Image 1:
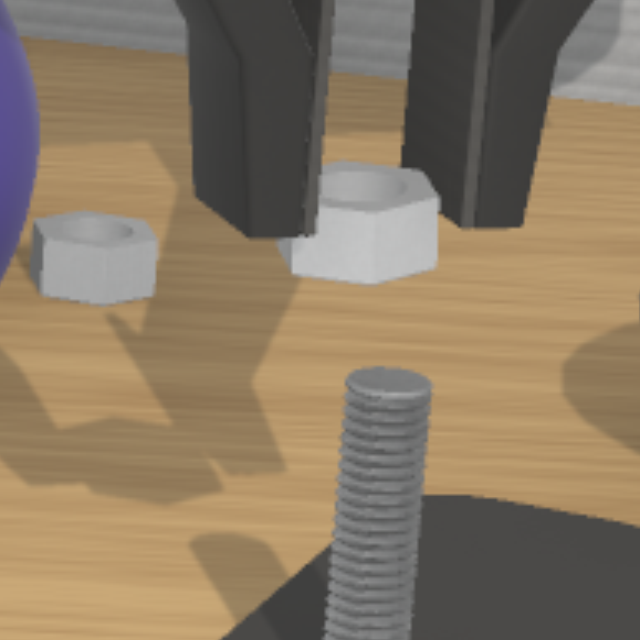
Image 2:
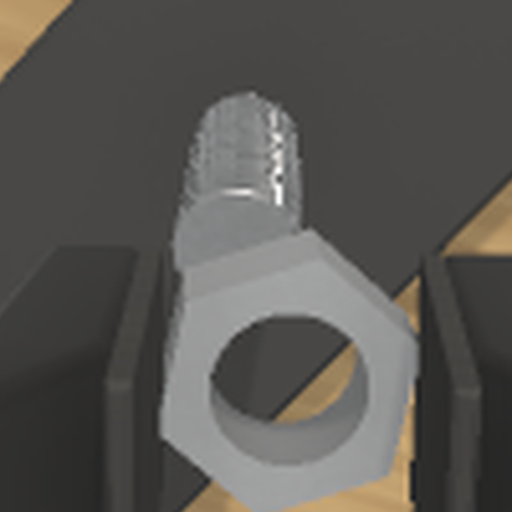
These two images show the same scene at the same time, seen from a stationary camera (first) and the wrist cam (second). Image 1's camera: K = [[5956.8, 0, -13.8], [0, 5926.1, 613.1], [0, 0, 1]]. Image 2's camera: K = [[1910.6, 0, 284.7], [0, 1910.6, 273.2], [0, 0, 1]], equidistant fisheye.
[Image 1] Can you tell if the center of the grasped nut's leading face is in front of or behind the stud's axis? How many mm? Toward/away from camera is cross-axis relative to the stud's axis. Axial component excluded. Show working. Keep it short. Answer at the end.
Image 1: leading end at [356, 259], stud at [389, 379]
Image 2: leading end at [281, 351], stud at [236, 250]
Let g be the gap along the axis, d the offset away from image 1's camera, and s the offset to the right in image 1
s ≈ -3.8 mm
In image 1 it looks 10.3 mm out along the axis: 0.95 g + 0.3 d = 10.3
In image 2 it looks 5.4 mm out along the axis: 0.27 g + 0.9 d - 0.33 s = 5.4
Solving: g = 10.4 mm, d = 1.5 mm
=> 1.5 mm behind

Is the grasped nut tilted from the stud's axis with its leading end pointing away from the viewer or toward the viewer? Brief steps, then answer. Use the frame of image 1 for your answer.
If it were straight, the grasped nut would be seen about 73° from end-on
It's seen about 71° from end-on
Its rear end leans 73 - 71 = 2° toward the viewer, so its leading end points away from the viewer
=> Away

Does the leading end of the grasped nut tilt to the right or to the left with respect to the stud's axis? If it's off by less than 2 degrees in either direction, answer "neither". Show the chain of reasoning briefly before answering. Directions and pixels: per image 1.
Leading end at [356, 259]
10 mm back along its center line: [359, 151]
If it were straight, that would be at [365, 150]
The difference has a component of 6.2 px to the left
At about 11.51 px/mm, that's 6.2 / 11.51 = 0.5 mm
Its rear end leans asin(0.5 / 10) = 3° that way, so its leading end points to the right
=> Right

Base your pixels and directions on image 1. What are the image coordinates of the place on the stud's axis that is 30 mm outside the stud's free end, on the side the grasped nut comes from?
[418, 50]

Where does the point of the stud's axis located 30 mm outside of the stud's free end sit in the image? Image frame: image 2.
[220, 426]

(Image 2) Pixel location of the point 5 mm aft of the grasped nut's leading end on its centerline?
[287, 380]

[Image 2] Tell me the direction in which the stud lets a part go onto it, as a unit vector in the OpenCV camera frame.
[0.00, -0.28, 0.96]

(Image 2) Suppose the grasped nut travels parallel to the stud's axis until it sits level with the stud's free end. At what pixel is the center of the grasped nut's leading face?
[281, 298]

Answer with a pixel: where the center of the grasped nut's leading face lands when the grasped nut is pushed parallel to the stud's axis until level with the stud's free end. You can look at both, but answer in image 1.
[346, 370]
